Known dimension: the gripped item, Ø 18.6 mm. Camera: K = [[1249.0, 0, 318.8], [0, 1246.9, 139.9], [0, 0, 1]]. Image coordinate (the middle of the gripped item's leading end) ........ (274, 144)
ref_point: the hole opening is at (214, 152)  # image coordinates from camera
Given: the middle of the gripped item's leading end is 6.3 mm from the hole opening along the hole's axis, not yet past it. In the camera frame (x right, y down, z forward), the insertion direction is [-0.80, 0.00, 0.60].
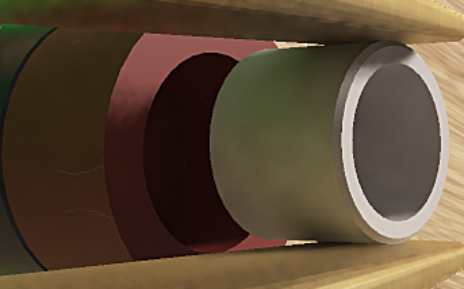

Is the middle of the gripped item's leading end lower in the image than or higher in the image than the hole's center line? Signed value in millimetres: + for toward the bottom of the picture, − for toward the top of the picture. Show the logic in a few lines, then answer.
Leading end at (274, 144), hole at (214, 152)
Gap along the axis ≈ 6.3 mm
Pushed straight in, it lands at (225, 144)
Its miss has a component of 8.4 px toward the top of the picture
Scale that way ≈ 9.97 px/mm
Offset = 8.4 / 9.97 = 0.8 mm
Answer: -0.8
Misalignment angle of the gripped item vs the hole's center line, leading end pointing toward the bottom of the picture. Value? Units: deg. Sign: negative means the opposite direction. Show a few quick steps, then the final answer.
Leading end at (274, 144)
10 mm back along its center line: (357, 142)
If it were straight, that would be at (357, 144)
The difference has a component of 1.4 px toward the top of the picture
At about 10.77 px/mm, that's 1.4 / 10.77 = 0.1 mm
Its back end leans asin(0.1 / 10) = 1° that way, so its leading end points toward the bottom of the picture
Answer: 1
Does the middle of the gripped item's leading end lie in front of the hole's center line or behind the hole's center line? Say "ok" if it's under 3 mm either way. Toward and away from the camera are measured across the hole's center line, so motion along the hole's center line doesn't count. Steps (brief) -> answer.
Leading end at (274, 144), hole at (214, 152)
Gap along the axis ≈ 6.3 mm
Pushed straight in, it lands at (225, 144)
Its miss has a component of 10.2 px away from the viewer
Scale that way ≈ 6.66 px/mm
Offset = 10.2 / 6.66 = 1.5 mm
Answer: ok
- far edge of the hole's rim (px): (278, 152)
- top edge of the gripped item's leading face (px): (273, 49)
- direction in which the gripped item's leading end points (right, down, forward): [-0.79, 0.02, 0.61]
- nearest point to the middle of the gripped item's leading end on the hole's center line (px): (263, 153)
